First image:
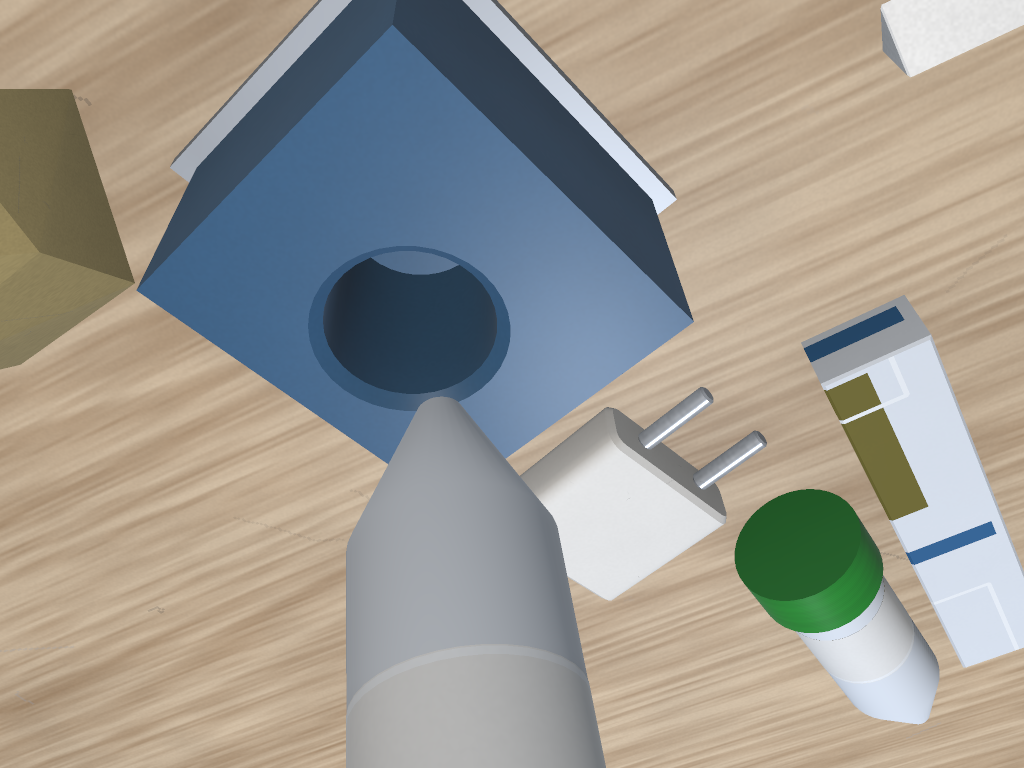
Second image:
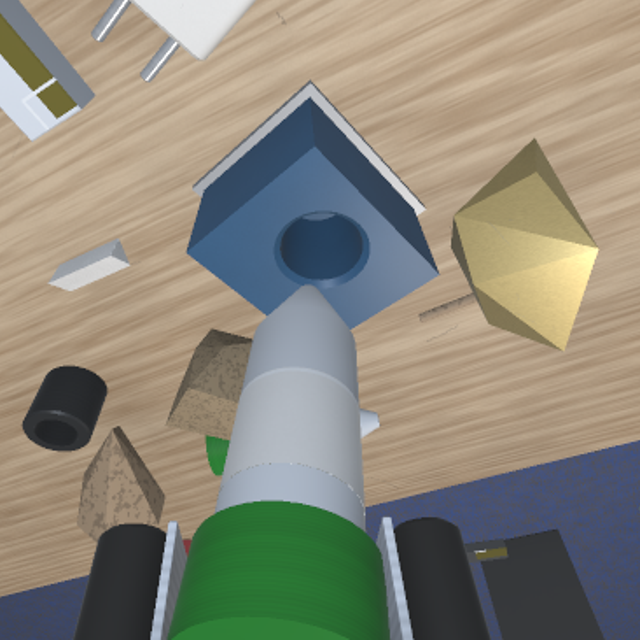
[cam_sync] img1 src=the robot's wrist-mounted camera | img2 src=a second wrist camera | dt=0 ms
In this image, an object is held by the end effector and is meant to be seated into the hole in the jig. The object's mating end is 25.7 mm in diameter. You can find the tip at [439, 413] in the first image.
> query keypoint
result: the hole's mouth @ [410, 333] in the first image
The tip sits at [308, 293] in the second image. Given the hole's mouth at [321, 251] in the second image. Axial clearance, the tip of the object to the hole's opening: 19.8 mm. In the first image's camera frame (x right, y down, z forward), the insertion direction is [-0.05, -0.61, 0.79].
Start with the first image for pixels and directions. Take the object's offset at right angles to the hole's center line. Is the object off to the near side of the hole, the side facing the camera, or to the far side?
near
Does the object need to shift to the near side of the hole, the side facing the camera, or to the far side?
far
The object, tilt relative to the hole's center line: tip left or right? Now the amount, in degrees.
left, 5°
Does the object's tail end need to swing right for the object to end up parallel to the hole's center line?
no
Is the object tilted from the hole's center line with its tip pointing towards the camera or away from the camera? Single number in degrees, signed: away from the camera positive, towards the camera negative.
-6
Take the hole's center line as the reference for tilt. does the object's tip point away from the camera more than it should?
no
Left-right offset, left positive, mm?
-4.8 mm
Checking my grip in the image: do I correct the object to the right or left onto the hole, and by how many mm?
Left, 4.8 mm
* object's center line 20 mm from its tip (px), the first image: [451, 530]
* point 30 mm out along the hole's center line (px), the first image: [400, 467]
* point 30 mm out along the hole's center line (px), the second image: [327, 318]
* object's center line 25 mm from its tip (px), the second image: [303, 353]
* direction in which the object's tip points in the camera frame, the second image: [0.10, -0.45, 0.89]
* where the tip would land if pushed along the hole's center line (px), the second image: [306, 252]
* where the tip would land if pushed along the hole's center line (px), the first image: [441, 330]
